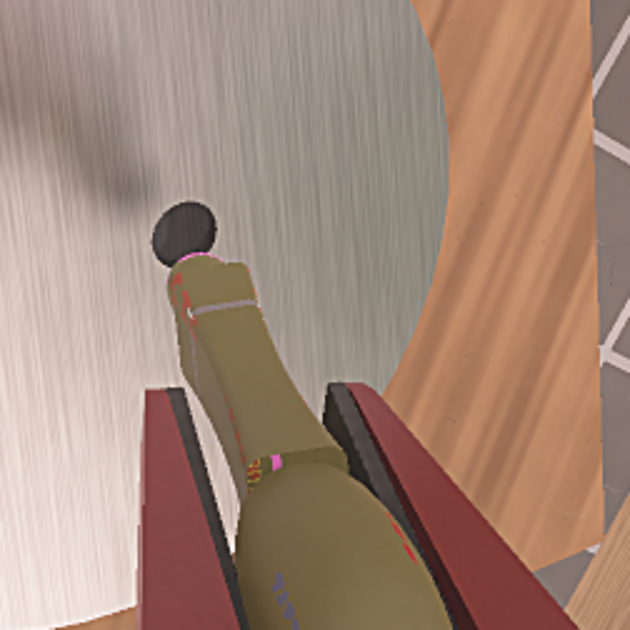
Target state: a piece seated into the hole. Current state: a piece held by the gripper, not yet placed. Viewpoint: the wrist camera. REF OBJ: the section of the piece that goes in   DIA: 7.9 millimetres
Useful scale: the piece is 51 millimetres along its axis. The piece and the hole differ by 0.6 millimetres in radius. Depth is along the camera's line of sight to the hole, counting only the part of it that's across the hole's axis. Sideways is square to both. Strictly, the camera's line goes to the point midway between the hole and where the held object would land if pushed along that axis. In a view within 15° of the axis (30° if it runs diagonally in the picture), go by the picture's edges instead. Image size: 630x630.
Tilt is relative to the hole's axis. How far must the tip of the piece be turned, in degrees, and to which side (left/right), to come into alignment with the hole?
9 degrees, left

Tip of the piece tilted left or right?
Right

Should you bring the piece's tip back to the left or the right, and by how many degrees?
The left, 9°

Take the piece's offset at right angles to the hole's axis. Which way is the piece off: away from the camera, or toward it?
toward

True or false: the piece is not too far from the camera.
True

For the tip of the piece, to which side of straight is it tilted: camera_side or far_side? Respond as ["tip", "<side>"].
["tip", "far_side"]

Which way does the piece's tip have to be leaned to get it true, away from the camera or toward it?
Toward

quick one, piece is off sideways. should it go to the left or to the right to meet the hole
to the right
